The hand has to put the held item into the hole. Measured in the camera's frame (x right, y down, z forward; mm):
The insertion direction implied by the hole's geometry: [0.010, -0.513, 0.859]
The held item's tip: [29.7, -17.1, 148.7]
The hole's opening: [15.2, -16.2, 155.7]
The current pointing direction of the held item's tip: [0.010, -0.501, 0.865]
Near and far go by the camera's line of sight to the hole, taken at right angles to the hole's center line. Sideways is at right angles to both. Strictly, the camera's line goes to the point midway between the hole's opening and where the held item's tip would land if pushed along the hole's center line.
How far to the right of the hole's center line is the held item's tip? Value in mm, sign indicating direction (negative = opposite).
+15.2

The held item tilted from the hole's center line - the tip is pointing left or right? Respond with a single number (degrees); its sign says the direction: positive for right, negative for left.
0

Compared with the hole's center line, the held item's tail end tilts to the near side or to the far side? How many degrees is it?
1 degree to the near side
